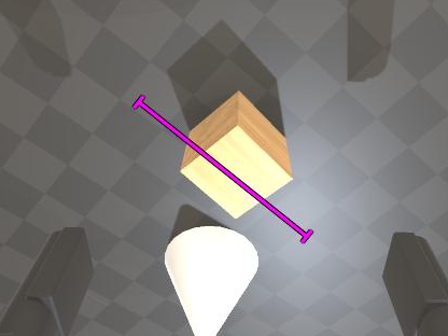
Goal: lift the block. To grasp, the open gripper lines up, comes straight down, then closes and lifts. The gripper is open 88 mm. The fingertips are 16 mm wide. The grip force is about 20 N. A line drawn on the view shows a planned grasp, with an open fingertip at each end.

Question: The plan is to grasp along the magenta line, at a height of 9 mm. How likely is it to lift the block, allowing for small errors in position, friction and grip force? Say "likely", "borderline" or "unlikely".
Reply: likely
